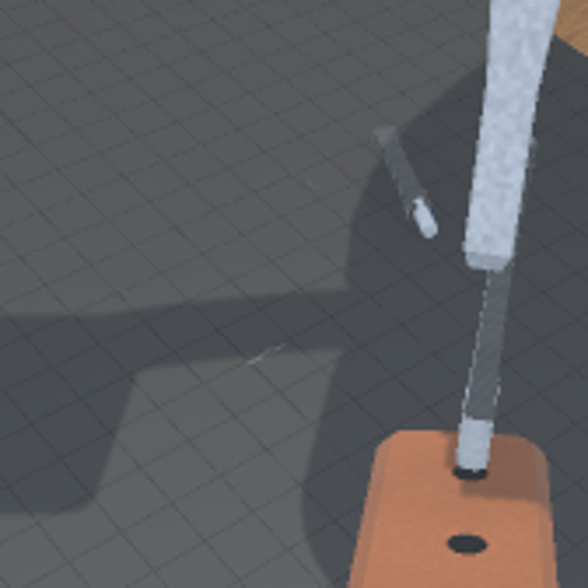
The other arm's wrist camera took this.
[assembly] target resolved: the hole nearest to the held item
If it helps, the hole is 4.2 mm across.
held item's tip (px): x=471, y=463
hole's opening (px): x=470, y=472
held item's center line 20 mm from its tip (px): x=495, y=300
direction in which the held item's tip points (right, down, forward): [-0.13, 0.90, 0.41]
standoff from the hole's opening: 1 mm
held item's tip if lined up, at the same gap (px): x=470, y=464
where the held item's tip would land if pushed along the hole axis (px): x=470, y=472

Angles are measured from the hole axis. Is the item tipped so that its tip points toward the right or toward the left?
Its tip points toward the left.

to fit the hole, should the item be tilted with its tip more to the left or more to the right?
right

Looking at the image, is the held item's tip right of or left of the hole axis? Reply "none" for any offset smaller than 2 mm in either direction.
none

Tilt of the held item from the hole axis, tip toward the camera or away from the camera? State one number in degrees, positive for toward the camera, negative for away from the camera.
+3
